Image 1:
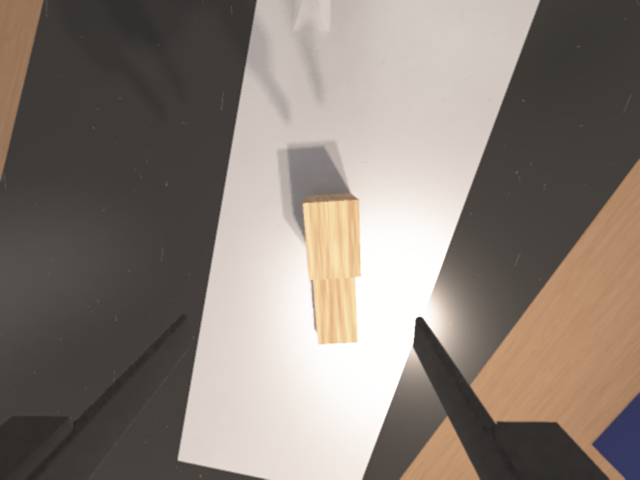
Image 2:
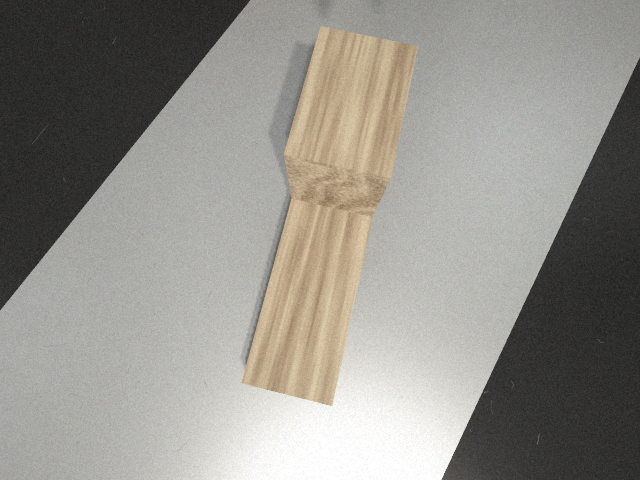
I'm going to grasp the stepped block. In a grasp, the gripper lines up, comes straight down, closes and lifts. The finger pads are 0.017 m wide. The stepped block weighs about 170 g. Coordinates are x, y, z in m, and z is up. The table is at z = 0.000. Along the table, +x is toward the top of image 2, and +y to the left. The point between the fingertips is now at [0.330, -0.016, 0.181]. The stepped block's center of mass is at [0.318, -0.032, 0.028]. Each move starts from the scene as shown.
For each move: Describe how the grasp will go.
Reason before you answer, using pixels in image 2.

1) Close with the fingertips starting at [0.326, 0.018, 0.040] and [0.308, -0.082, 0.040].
Open fingertips: [236, 158] and [440, 192]
Their height above the table: 0.040 m
Way in: clear.
The fingers overlap it by 0.030 m from their tips.
Width at the pads: 0.045 m
Once gripped, the pads press on it head-on.
Weight: about 170 g
Center of mass: [337, 183], 0.002 m horizontally from the middle of where it's gripped
The pads can hold that.
Answer: It's held firmly, and lifts cleanly.

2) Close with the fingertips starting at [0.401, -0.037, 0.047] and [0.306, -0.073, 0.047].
Open fingertips: [346, 21] and [425, 190]
Their height above the table: 0.047 m
Way in: clear.
The fingers overlap it by 0.023 m from their tips.
They meet a corner or a slope.
That's too steep for friction to hold.
Answer: It slips out as the fingers close.

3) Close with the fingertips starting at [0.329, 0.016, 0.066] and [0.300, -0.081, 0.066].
Open fingertips: [228, 124] and [459, 188]
Their height above the table: 0.066 m
Way in: clear.
The fingers overlap it by 0.004 m from their tips.
Width at the pads: 0.045 m
Once gripped, the pads press on it head-on.
Weight: about 170 g
Center of mass: [337, 183], 0.004 m horizontally from the middle of where it's gripped
The pads can hold that.
Answer: It's held firmly, and lifts cleanly.

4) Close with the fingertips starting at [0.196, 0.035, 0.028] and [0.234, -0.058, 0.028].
Open fingertips: [185, 441] and [394, 350]
Their height above the table: 0.028 m
Way in: clear.
Between the pads: nothing. They close 0.010 m short of it.
Answer: The fingers miss it, and close on air.

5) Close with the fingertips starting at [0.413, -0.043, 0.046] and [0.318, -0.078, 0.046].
Open fingertips: [356, 3] and [435, 167]
Their height above the table: 0.046 m
Way in: clear.
The fingers overlap it by 0.023 m from their tips.
They meet a corner or a slope.
That's too steep for friction to hold.
Answer: It slips out as the fingers close.
